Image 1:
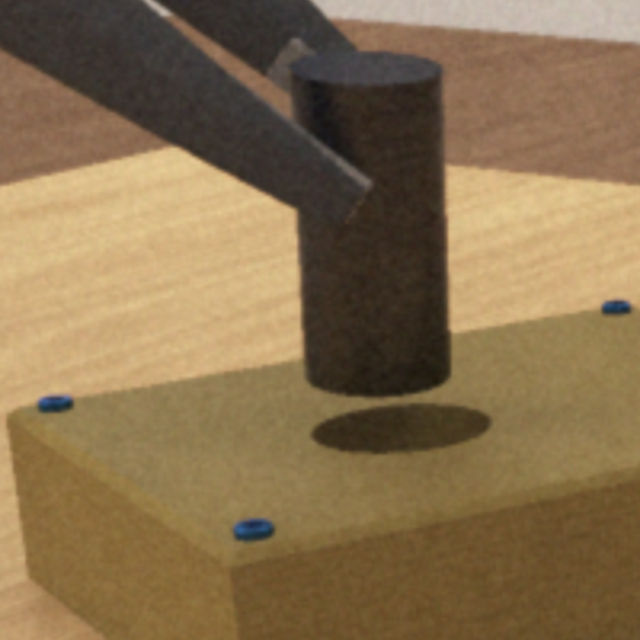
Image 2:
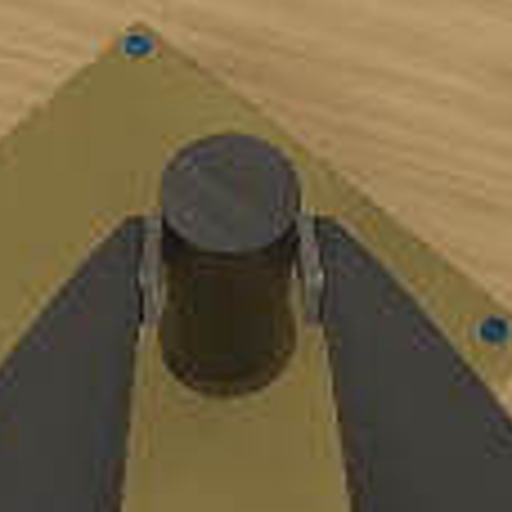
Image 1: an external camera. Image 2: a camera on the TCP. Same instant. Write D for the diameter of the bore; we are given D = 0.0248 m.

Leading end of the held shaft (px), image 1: [378, 373]
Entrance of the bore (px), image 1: [402, 427]
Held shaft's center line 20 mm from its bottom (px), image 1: [372, 235]
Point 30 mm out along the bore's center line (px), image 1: [383, 217]
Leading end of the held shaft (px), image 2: [226, 329]
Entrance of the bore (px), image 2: [226, 332]
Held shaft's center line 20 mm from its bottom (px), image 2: [228, 272]
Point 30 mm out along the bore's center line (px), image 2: [219, 259]
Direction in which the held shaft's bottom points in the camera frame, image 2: [0.06, 0.50, 0.86]
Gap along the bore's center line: 7.8 mm
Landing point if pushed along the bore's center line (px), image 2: [228, 346]
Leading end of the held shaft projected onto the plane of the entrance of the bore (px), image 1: [383, 427]
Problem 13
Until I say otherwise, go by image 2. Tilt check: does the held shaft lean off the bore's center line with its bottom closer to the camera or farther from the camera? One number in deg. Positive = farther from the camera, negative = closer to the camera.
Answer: -4
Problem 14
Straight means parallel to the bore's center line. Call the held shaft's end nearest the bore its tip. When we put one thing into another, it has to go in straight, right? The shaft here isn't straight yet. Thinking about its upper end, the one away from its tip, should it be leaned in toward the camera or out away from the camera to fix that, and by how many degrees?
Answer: In toward the camera, 4 degrees.
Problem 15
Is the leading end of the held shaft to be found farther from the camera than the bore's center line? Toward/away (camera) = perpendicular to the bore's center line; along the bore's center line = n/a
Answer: No
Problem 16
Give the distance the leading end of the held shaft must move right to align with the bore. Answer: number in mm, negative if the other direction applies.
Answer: 0.0
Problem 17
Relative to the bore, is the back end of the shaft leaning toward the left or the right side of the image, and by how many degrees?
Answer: Toward the right side, 3 degrees
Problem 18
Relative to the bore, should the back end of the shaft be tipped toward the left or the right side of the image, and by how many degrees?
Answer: Toward the left side, 3 degrees
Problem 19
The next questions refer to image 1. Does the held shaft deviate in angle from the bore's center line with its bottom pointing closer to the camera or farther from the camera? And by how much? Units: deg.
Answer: 4° farther
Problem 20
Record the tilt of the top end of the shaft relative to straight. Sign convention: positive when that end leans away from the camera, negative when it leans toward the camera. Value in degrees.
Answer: -4°
